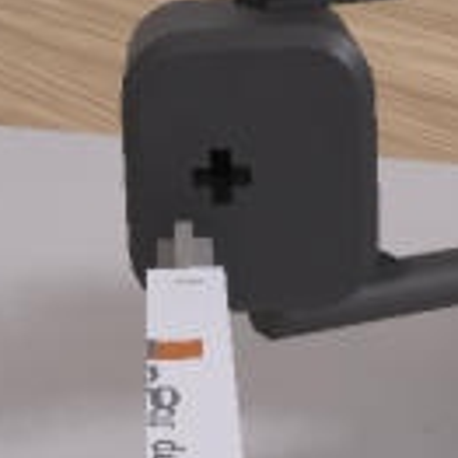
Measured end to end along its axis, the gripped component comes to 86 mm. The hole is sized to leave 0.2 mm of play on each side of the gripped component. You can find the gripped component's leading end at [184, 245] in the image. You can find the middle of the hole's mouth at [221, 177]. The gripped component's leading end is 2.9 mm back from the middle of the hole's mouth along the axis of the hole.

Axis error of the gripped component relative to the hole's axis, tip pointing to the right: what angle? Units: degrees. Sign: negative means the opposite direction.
0
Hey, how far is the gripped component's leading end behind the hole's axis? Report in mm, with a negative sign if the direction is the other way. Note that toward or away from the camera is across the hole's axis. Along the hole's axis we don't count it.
7.3
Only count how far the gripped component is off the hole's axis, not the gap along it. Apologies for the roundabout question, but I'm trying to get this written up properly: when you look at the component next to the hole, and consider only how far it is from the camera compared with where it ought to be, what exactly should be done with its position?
Move it closer to the camera
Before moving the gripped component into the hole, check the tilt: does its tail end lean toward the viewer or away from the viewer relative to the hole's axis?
Away
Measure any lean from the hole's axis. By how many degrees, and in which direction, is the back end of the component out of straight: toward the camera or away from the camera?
9°, away from the camera
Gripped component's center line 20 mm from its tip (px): [188, 325]
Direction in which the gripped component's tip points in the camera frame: [0.03, -0.31, 0.95]
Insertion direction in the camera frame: [0.05, -0.17, 0.98]
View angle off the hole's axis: 14 degrees
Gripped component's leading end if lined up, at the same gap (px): [222, 183]
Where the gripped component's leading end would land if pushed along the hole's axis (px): [184, 238]
